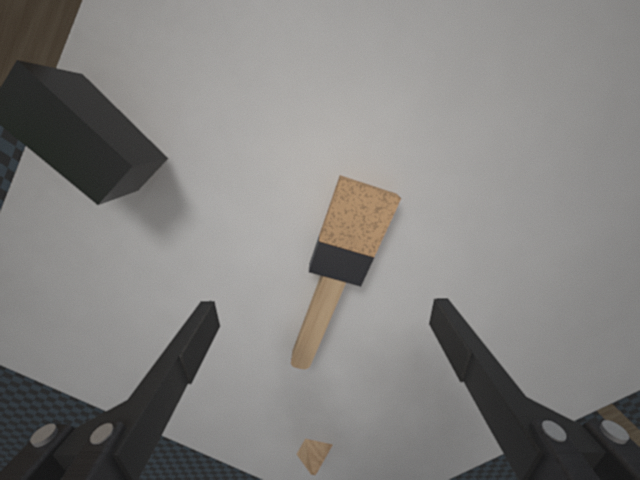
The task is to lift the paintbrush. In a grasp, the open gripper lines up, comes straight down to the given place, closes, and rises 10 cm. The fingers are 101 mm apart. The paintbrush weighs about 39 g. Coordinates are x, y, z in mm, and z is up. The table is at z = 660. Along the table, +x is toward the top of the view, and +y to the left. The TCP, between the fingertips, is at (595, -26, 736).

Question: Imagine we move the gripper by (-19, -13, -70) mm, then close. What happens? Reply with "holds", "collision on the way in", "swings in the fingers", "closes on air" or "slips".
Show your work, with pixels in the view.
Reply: Open fingertips: (273, 271) and (407, 269)
Their height above the table: 6 mm
Way in: clear.
The fingers overlap it by 7 mm from their tips.
Width at the pads: 44 mm
Once gripped, the pads press on it about 10° from head-on.
Weight: about 39 g
Center of mass: (334, 274), 4 mm horizontally from the middle of where it's gripped
The pads can hold that.
Answer: holds

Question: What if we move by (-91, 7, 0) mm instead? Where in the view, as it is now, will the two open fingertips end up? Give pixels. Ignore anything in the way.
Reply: (230, 429) and (392, 428)

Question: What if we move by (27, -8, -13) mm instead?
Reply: (235, 251) and (447, 248)

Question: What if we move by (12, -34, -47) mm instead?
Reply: (297, 248) and (460, 245)

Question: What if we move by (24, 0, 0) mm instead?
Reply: (208, 269) and (441, 266)
